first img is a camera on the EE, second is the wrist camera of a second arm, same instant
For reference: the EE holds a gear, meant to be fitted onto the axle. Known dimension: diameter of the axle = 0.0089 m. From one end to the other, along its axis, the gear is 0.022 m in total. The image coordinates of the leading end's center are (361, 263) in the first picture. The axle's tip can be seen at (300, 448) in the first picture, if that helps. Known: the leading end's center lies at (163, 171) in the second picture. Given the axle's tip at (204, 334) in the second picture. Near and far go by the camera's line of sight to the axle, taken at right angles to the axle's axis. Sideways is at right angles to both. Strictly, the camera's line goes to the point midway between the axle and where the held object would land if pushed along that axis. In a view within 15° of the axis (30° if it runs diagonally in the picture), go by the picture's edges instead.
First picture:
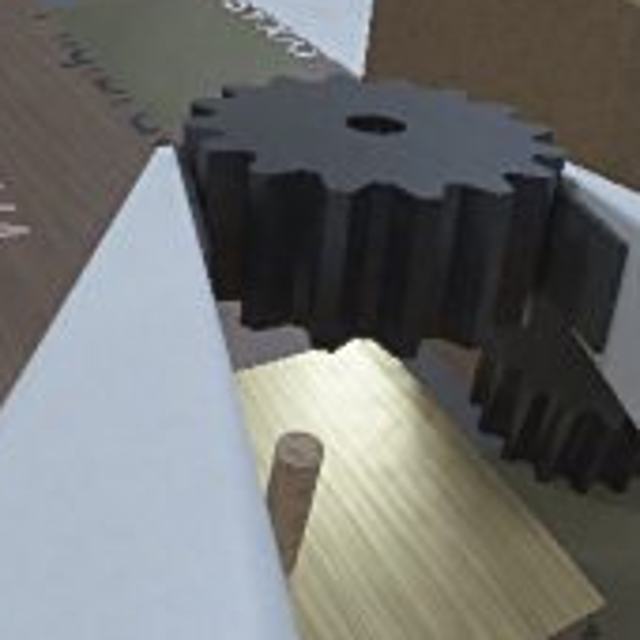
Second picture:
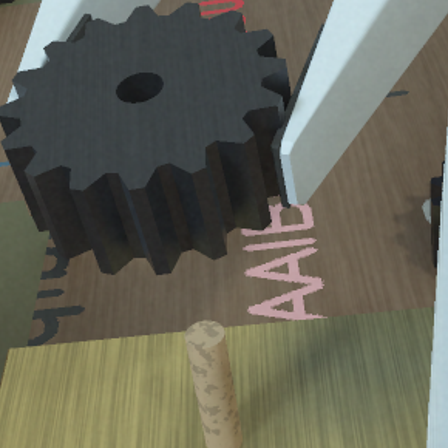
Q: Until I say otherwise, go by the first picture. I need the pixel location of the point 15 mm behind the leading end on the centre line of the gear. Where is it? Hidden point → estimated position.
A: (371, 168)
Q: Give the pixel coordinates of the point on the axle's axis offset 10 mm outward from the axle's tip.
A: (308, 408)
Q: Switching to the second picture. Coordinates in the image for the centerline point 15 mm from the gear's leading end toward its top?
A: (147, 114)
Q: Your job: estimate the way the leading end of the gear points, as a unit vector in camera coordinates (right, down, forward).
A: [0.19, 0.72, 0.66]
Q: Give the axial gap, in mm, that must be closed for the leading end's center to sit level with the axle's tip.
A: 41.6 mm
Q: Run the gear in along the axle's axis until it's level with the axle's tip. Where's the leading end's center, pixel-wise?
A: (193, 327)
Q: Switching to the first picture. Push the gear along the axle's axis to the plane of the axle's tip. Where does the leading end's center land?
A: (319, 454)
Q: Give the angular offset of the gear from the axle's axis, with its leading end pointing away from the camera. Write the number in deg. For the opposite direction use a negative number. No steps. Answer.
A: -9
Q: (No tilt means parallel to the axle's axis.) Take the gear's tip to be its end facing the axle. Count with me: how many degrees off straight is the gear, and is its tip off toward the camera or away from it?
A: 9 degrees, toward the camera.
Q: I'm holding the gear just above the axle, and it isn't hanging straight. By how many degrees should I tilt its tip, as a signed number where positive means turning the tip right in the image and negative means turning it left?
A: -4°
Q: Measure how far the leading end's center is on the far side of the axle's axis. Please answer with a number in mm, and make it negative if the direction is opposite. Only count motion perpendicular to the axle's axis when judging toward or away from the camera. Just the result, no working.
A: -0.6
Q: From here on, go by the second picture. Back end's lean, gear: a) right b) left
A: b
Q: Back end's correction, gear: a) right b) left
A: a
